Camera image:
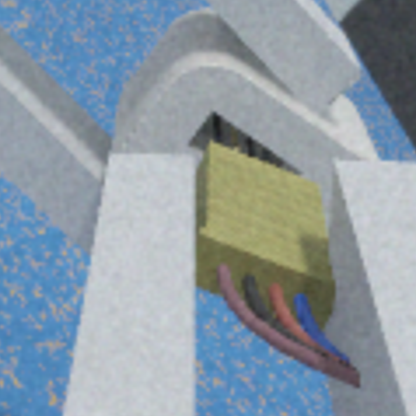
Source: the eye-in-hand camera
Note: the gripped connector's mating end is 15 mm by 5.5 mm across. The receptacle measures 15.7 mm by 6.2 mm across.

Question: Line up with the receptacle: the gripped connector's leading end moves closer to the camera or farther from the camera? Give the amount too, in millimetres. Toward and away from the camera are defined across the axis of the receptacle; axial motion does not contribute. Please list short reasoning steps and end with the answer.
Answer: Tip at (255, 180), receptacle at (245, 159)
Gap along the axis ≈ 17.0 mm
Pushed straight in, it lands at (248, 139)
Its miss has a component of 18.8 px closer to the camera
Scale that way ≈ 6.84 px/mm
Offset = 18.8 / 6.84 = 2.7 mm
=> Farther, 2.7 mm

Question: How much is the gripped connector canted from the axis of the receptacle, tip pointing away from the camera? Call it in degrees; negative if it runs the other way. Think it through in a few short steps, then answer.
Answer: Tip at (255, 180)
20 mm back along its center line: (259, 247)
If it were straight, that would be at (266, 239)
The difference has a component of 7.1 px farther from the camera
At about 8.23 px/mm, that's 7.1 / 8.23 = 0.9 mm
Its rear end leans asin(0.9 / 20) = 3° that way, so its tip points closer to the camera
=> -3

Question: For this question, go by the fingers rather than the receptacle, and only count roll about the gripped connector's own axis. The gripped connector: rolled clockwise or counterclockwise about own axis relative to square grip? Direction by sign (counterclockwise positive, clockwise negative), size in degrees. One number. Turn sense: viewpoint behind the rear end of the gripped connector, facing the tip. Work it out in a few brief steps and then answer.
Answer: Across its tip, its midline runs from (201, 158) to (310, 201)
Square in the fingers, that would run from (196, 178) to (315, 182)
So it's rolled about 21° clockwise
=> -21

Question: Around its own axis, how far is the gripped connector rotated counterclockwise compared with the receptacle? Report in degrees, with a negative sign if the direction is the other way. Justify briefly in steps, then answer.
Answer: Across its tip, its midline runs from (201, 158) to (310, 201)
Matched to the receptacle, that would run from (208, 147) to (303, 212)
So it's rolled about 13° counterclockwise
=> 13

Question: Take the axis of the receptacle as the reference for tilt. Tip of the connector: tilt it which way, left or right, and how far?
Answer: 3° to the left

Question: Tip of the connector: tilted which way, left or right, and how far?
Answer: 3° to the right
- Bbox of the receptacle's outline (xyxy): [186, 110, 303, 206]
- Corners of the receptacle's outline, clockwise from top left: (212, 110), (303, 172), (276, 206), (186, 145)
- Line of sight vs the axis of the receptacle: 19°
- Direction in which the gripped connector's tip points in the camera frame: [0.01, -0.36, 0.93]
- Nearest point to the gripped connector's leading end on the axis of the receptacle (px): (251, 201)
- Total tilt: 4°
